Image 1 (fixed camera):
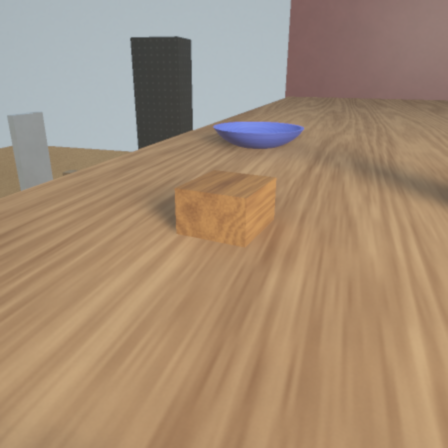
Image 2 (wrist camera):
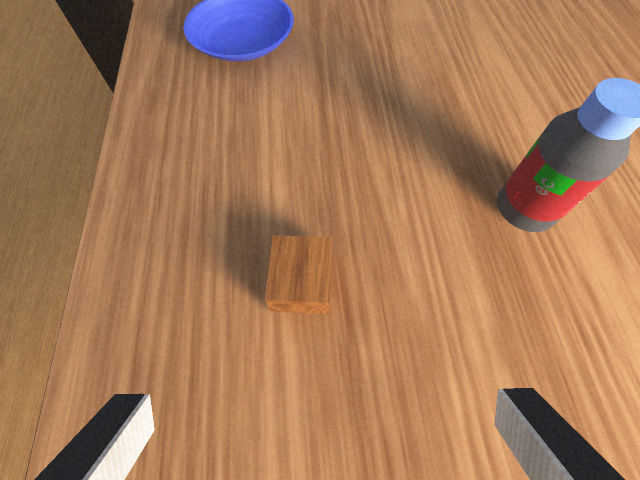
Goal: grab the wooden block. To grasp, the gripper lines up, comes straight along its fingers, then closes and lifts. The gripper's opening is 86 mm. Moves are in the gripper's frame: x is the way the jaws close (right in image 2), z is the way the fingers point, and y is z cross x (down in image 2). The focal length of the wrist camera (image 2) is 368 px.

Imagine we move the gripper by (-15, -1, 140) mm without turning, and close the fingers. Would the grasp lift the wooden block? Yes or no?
Yes

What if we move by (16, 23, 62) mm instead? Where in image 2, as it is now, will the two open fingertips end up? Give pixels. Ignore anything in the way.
(259, 360) and (460, 357)

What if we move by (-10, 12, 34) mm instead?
(171, 377) and (417, 373)
